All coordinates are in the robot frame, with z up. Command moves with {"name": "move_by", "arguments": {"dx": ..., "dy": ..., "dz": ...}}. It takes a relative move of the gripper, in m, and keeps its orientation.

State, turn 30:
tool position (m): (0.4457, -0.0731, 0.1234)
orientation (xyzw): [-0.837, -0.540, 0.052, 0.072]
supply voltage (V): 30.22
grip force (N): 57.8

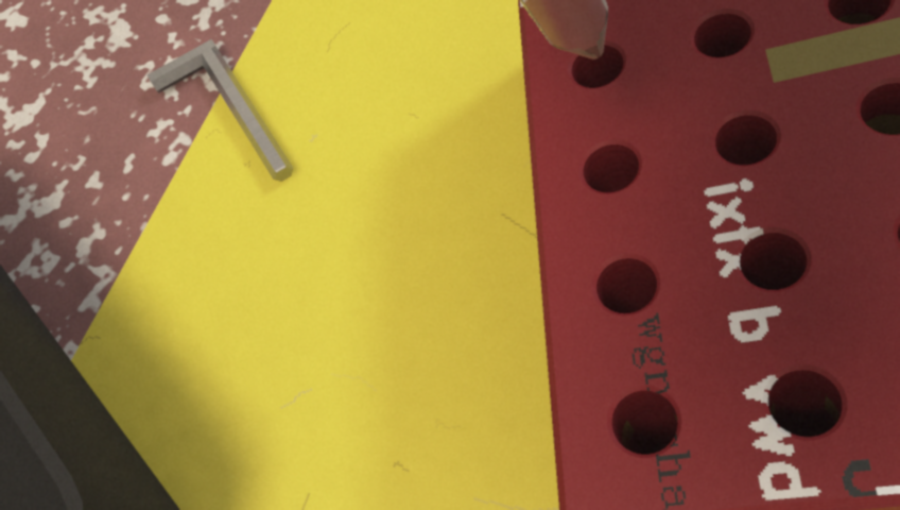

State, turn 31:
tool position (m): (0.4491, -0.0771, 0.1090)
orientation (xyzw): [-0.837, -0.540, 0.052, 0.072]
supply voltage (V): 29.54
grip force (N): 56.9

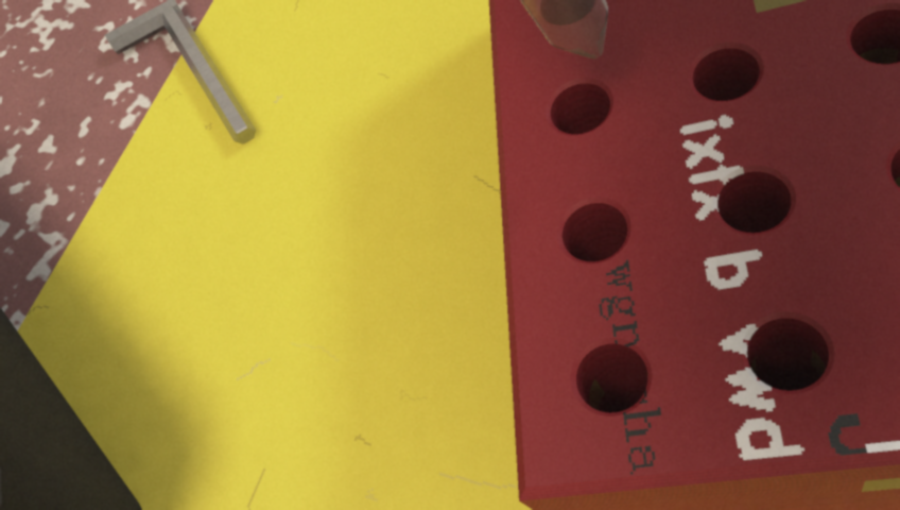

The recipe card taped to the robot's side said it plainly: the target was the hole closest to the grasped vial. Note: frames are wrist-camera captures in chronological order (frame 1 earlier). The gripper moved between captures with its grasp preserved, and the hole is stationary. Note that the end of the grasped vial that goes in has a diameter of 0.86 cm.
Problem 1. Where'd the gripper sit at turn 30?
(0.4457, -0.0731, 0.1234)

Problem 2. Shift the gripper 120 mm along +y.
{"name": "move_by", "arguments": {"dx": 0.0000, "dy": 0.1200, "dz": 0.0000}}

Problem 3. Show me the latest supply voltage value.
29.54 V
